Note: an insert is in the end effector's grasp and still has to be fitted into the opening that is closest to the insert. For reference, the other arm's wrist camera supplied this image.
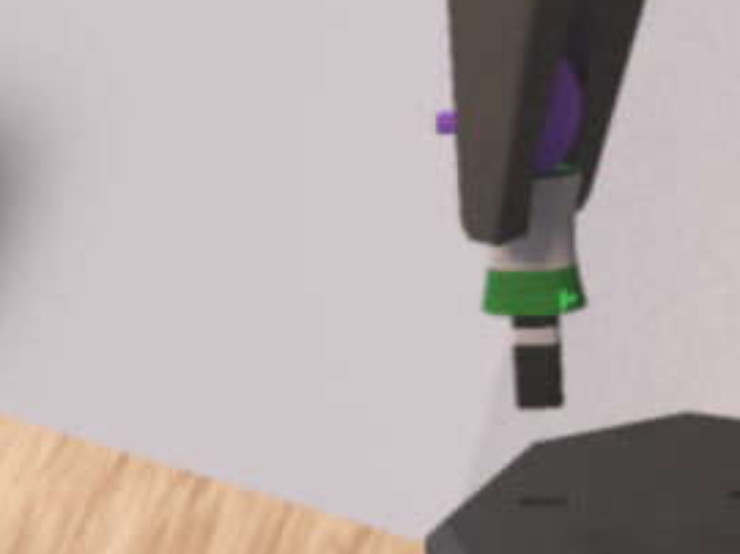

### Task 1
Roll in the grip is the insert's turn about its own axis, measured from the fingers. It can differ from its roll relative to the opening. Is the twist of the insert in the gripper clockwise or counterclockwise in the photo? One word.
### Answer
counterclockwise
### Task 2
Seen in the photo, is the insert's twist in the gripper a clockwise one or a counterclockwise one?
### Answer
It's a counterclockwise twist.
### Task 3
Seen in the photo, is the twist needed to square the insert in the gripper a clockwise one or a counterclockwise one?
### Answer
It's a clockwise twist.
